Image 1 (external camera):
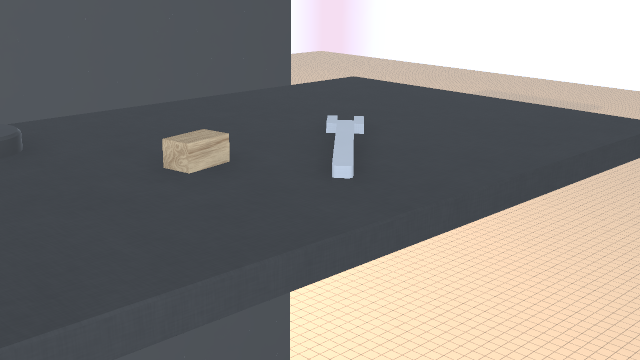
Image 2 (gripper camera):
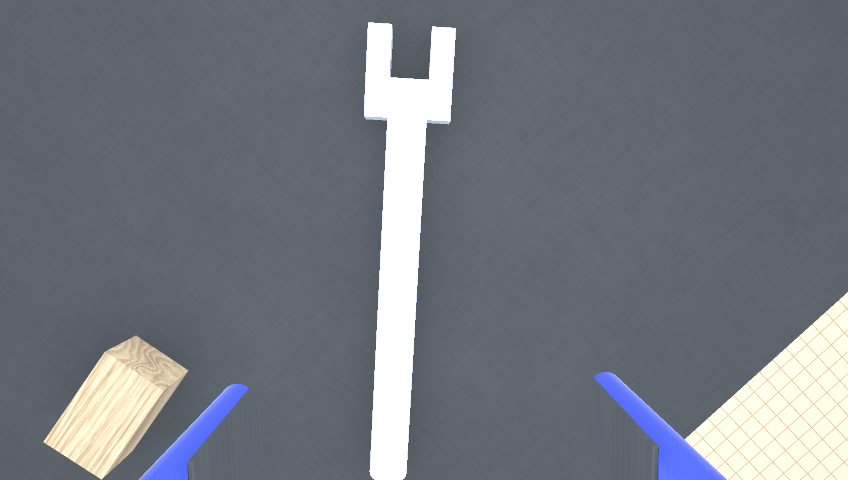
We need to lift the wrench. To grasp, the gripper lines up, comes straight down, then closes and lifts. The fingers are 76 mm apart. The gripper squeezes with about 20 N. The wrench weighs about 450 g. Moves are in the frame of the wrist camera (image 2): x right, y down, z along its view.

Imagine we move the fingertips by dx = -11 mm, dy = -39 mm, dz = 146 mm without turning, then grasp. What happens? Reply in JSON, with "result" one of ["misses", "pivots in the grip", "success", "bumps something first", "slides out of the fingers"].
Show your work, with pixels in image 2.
Open fingertips: (328, 244) and (475, 240)
Their height above the table: 3 mm
Way in: clear.
The fingers overlap it by 8 mm from their tips.
Width at the pads: 20 mm
Once gripped, the pads press on it head-on.
Weight: about 450 g
Center of mass: (400, 240), 2 mm horizontally from the middle of where it's gripped
The pads can hold that.
Answer: {"result": "success"}
